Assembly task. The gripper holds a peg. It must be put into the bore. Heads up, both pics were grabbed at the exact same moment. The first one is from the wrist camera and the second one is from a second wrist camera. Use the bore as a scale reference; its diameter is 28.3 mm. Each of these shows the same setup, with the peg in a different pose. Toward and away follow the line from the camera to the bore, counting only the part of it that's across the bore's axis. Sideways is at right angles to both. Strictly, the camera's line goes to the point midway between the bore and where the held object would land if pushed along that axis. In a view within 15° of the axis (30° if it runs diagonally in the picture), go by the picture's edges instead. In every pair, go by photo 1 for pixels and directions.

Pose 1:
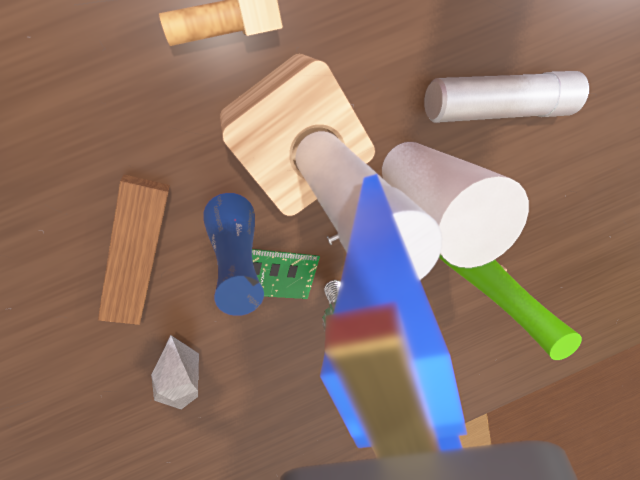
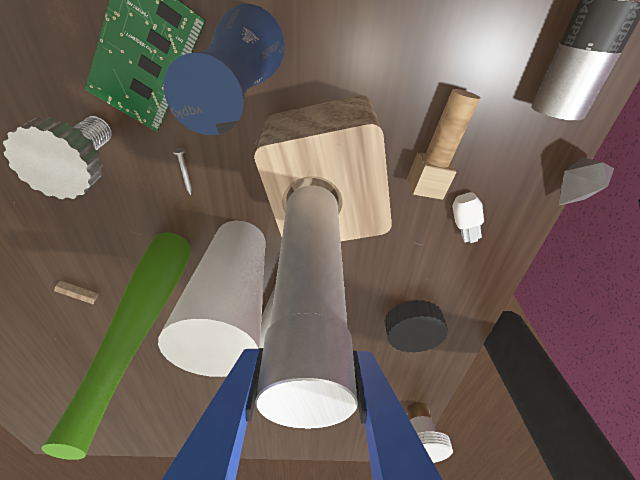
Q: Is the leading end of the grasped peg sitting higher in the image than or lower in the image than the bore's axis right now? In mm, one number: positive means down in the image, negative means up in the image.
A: 0.0
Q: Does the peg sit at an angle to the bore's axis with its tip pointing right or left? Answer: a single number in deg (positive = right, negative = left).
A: 0
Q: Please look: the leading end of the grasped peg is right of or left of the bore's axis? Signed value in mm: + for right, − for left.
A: 0.0
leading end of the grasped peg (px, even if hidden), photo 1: [319, 155]
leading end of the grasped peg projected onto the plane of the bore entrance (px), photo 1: [318, 154]

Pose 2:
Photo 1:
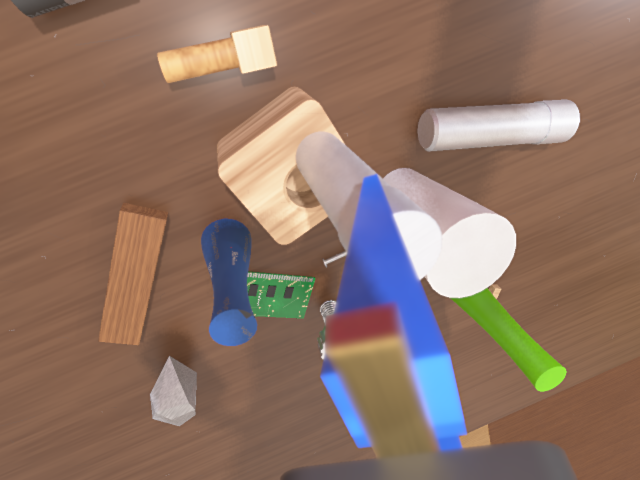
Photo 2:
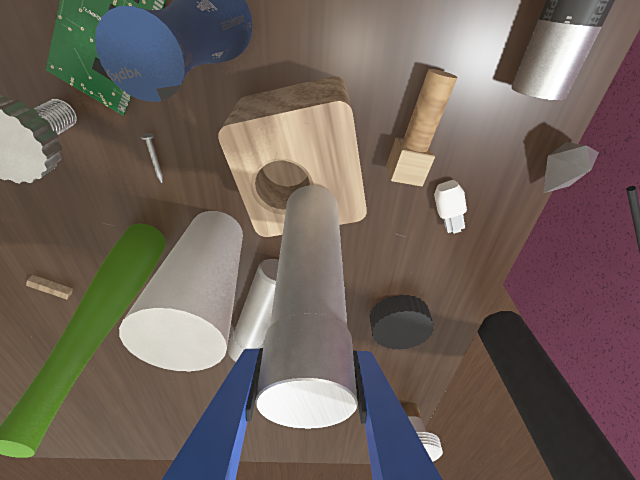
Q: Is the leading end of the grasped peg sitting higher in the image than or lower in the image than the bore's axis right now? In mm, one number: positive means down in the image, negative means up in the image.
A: -18.0
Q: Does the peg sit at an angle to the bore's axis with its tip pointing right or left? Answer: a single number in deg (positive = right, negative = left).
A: -1
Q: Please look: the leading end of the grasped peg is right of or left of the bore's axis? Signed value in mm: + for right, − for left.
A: +4.5
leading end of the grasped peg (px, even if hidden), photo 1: [319, 155]
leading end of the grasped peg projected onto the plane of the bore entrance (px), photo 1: [319, 155]

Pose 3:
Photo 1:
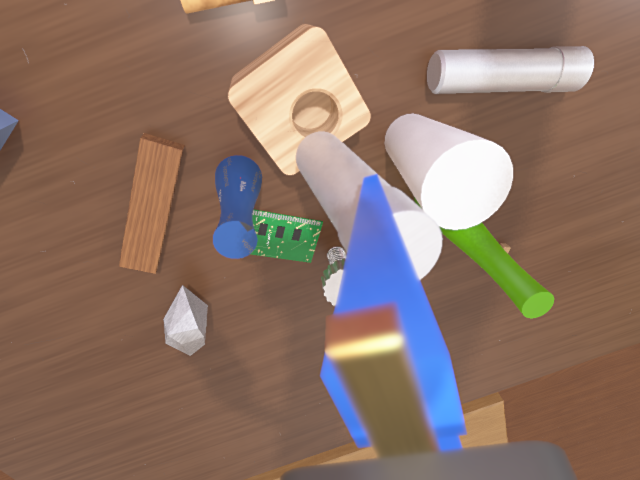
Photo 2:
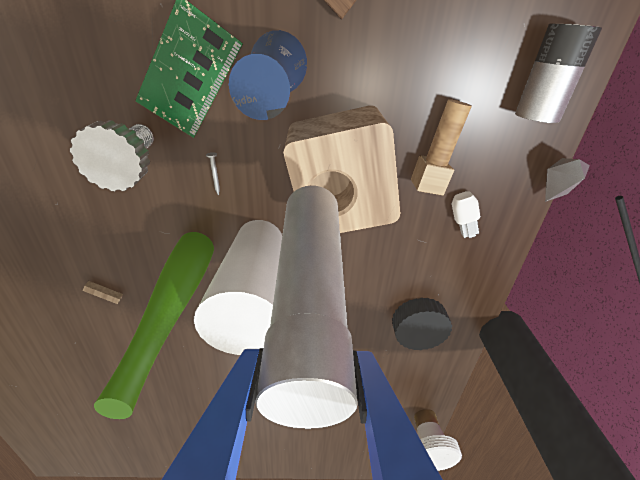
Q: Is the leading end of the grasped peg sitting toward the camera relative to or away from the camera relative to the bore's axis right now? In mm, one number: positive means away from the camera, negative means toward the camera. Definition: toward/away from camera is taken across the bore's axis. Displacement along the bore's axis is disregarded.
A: +10.7
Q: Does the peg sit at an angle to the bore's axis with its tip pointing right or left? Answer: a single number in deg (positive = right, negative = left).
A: -5
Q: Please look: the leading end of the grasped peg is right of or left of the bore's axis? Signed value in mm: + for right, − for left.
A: -8.8
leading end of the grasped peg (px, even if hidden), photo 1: [319, 155]
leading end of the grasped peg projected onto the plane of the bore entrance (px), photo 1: [311, 139]

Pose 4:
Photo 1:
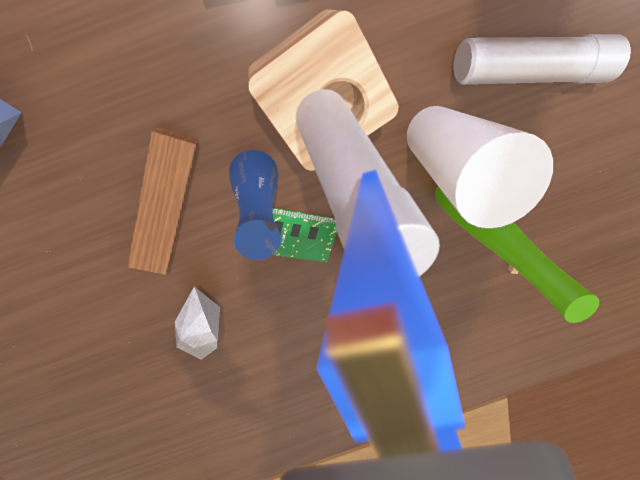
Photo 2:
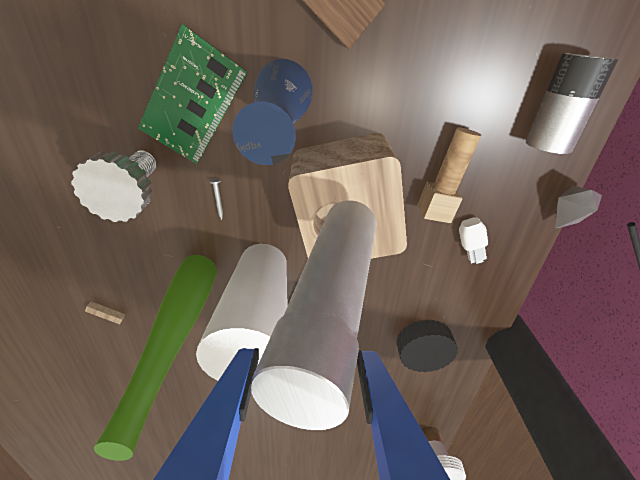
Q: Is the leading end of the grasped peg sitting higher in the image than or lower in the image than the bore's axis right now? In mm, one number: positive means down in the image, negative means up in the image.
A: -1.8
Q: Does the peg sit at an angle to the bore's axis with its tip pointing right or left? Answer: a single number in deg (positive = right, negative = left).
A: -4
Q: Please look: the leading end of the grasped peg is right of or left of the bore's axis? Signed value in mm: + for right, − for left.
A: -14.5
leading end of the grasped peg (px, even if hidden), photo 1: [320, 113]
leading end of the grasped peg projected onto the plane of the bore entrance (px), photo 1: [315, 106]

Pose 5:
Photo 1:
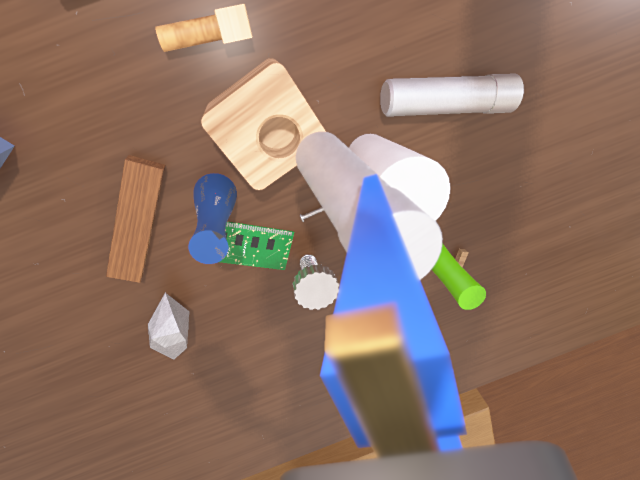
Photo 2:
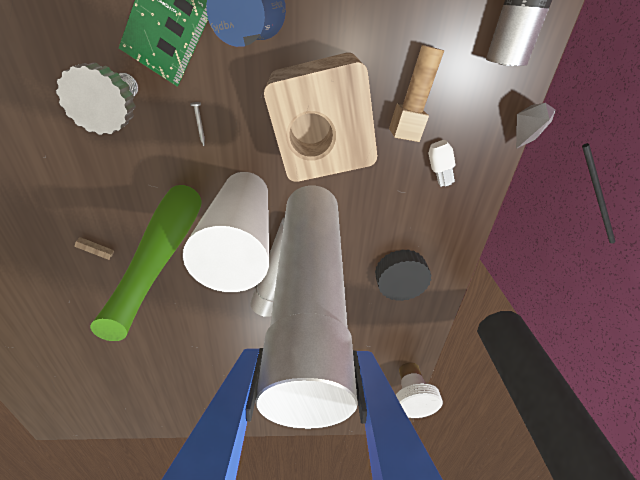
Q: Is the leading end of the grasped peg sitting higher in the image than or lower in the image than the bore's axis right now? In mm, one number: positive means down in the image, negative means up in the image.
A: -5.0
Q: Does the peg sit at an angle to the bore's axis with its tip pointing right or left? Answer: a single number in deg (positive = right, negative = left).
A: -4
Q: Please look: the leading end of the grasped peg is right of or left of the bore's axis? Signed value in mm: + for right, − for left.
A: +16.0
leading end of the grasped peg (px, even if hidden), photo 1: [319, 155]
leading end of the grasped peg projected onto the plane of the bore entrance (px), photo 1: [302, 130]

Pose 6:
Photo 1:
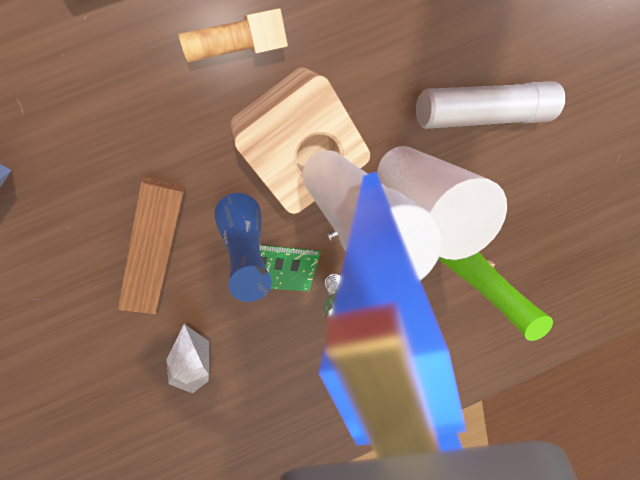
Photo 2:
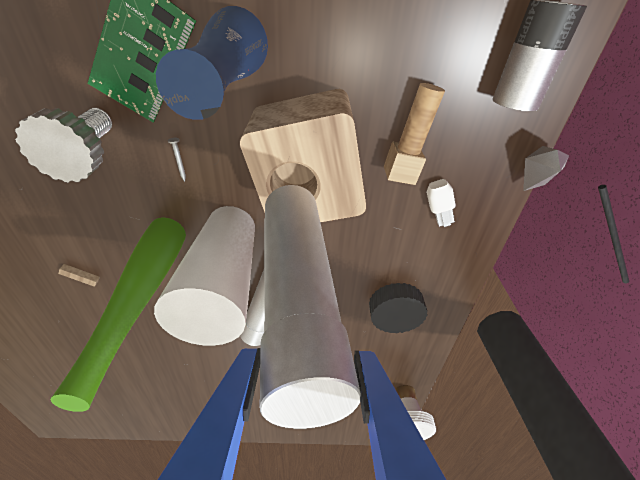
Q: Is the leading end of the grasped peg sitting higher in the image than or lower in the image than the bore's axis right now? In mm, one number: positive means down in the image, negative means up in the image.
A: +1.0
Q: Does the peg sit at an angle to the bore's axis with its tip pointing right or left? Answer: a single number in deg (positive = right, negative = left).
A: +2
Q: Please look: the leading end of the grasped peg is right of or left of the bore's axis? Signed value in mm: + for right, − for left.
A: -3.1
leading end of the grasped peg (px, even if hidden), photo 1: [325, 174]
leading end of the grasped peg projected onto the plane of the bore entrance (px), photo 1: [314, 159]
